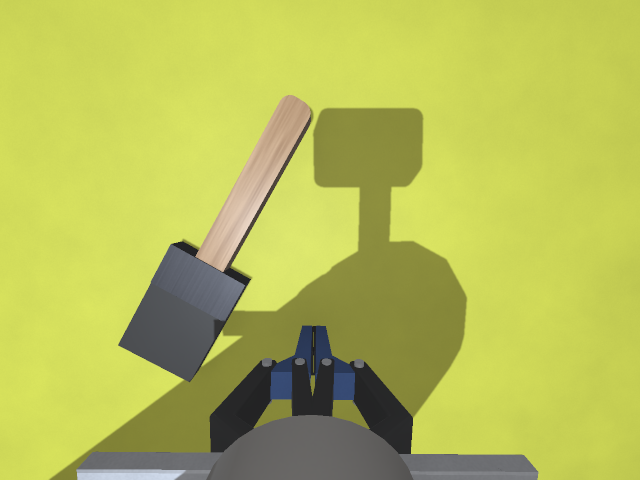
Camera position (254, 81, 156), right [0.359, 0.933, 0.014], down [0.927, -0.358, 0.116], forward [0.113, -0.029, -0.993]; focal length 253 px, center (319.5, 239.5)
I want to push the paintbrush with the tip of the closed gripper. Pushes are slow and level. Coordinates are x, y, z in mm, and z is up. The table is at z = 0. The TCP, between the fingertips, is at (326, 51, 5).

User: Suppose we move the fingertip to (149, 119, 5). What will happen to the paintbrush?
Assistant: It slides along with almost no turn.

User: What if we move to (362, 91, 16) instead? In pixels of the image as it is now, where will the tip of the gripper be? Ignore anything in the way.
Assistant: (398, 374)

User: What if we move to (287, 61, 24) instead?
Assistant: (305, 281)

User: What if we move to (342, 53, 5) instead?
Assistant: (325, 355)

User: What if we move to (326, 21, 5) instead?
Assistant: (269, 351)
